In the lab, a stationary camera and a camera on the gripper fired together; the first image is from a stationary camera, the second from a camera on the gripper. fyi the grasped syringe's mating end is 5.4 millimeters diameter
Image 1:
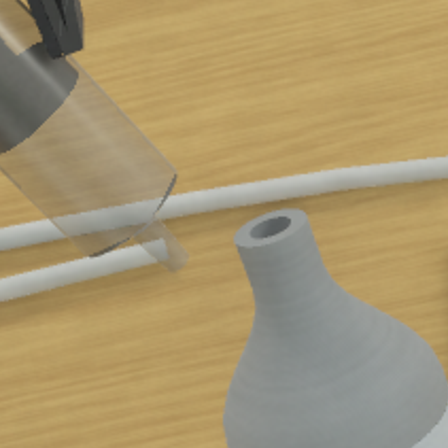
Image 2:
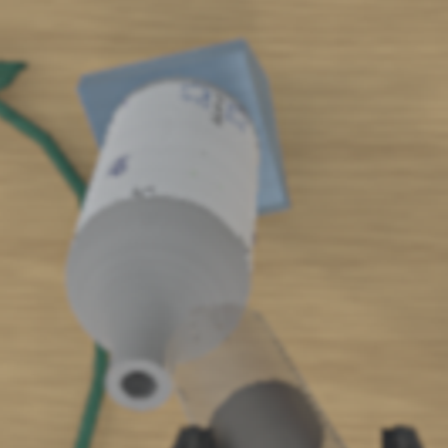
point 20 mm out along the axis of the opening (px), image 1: [232, 123]
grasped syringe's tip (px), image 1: [179, 263]
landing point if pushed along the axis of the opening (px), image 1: [198, 311]
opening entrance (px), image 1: [270, 227]
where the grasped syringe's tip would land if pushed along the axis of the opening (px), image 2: [203, 288]
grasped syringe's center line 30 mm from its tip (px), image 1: [50, 128]
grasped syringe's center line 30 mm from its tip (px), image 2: [252, 412]
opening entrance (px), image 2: [138, 385]
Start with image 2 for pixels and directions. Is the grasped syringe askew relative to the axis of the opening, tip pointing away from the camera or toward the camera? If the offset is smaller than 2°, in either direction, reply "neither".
away
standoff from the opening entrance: 9 mm
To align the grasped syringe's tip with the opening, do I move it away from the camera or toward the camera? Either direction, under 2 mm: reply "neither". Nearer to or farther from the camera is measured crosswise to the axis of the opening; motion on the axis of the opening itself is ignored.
away
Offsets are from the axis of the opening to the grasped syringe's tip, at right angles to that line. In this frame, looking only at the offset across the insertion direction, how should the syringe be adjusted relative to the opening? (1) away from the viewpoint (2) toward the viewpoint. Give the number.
1
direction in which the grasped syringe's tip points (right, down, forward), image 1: [0.60, 0.61, 0.51]
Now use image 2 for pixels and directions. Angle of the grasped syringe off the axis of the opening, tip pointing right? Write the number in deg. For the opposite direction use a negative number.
-20.1
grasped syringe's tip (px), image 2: [200, 316]
